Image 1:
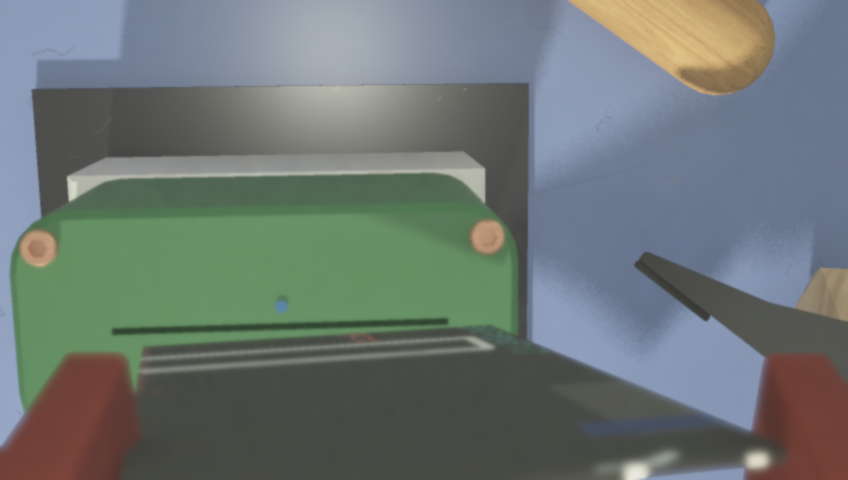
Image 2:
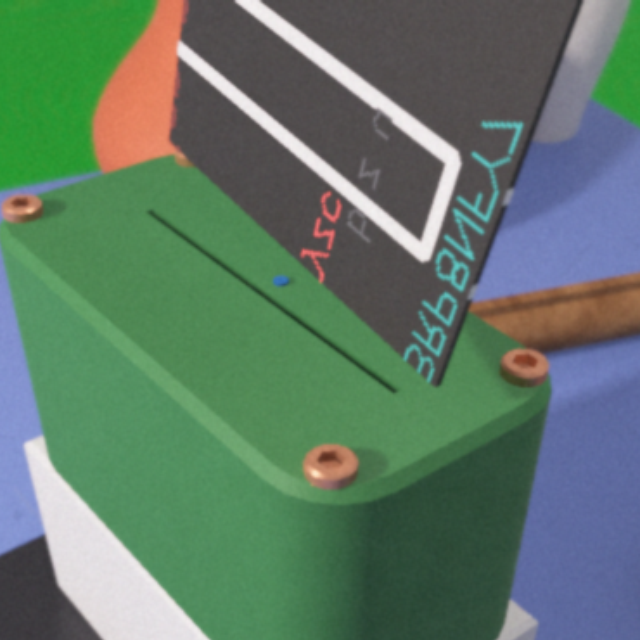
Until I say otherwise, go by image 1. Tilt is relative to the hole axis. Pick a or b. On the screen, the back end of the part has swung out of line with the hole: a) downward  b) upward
b
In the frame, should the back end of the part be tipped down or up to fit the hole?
down
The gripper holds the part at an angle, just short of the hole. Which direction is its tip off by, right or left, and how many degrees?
Left, 9 degrees
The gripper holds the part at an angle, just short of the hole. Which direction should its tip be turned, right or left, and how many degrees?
Right, 9 degrees
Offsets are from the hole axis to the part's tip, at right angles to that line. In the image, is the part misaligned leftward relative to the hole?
No
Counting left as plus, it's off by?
-6.7 mm
